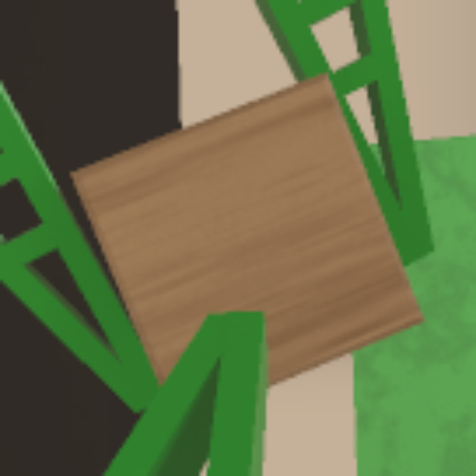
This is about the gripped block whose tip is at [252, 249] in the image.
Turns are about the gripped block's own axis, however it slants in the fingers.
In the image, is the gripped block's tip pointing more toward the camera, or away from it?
toward
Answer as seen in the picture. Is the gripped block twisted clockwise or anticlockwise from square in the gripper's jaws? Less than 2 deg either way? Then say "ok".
clockwise
